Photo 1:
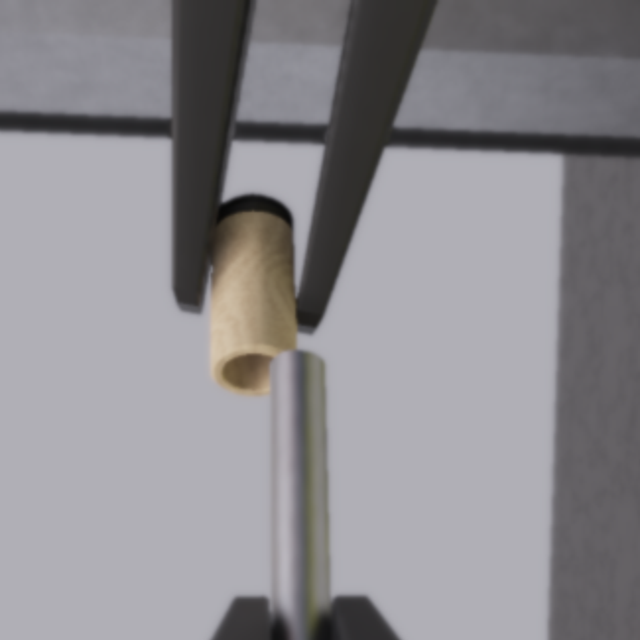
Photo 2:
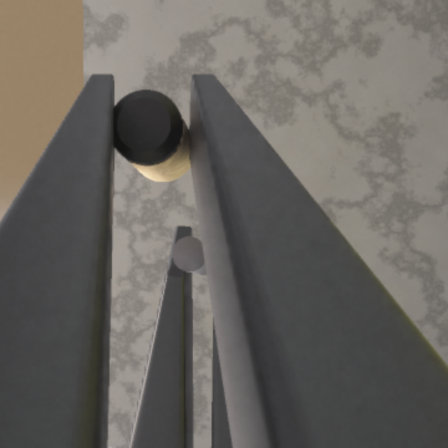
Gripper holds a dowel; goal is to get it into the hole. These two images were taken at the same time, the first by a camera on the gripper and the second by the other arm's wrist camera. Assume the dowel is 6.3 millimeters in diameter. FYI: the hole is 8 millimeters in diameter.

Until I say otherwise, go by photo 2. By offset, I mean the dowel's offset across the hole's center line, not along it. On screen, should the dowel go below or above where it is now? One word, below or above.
above

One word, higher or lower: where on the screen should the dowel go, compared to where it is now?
higher

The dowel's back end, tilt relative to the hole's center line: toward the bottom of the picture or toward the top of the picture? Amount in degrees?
Up, 0.1°
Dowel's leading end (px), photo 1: (297, 366)
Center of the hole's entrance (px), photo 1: (254, 373)
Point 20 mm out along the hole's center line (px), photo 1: (255, 508)
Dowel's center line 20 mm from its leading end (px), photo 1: (299, 519)
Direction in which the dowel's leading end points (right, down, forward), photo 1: [0.00, -0.89, 0.46]
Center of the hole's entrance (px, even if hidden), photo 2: (163, 150)
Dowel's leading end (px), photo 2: (189, 254)
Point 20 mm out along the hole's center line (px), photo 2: (175, 165)
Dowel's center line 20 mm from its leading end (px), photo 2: (196, 257)
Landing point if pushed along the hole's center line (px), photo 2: (183, 251)
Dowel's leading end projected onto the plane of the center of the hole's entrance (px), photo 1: (295, 287)
